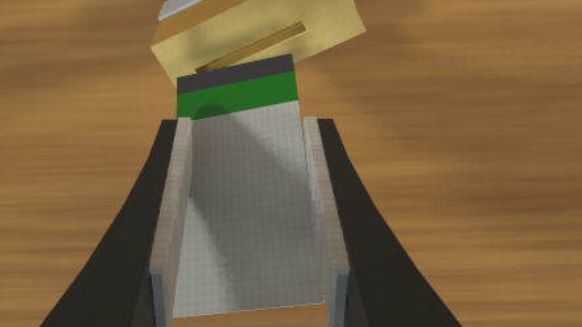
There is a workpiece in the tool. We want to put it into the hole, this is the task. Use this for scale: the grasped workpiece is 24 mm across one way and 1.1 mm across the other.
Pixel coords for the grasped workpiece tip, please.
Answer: [233, 66]
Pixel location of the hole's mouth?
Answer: [249, 50]
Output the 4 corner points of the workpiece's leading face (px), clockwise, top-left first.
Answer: [177, 77], [291, 53], [292, 55], [179, 79]
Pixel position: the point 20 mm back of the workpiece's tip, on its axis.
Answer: [238, 164]
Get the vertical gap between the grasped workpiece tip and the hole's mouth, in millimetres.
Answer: 6.9
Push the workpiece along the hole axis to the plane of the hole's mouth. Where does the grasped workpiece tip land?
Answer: [234, 51]
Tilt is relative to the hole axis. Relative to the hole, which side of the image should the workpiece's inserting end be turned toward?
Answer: Right
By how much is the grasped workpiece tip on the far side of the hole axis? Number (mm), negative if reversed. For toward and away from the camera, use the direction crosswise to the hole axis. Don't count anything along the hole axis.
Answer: +0.1
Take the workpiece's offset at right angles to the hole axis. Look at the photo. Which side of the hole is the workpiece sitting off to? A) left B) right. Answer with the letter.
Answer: A
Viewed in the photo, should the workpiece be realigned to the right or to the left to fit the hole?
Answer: Right
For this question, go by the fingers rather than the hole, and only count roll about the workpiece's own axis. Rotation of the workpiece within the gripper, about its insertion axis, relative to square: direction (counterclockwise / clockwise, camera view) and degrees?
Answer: counterclockwise, 17°
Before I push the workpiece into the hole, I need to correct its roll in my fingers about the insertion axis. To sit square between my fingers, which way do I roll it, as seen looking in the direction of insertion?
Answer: Clockwise
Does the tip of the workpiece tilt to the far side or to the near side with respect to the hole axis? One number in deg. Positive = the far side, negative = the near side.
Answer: -31
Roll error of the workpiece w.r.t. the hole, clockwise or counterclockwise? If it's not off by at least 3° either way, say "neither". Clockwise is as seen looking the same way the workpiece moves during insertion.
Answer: Clockwise
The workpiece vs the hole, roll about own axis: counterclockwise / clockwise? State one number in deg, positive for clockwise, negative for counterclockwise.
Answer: +8
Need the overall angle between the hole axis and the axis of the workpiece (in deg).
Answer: 32
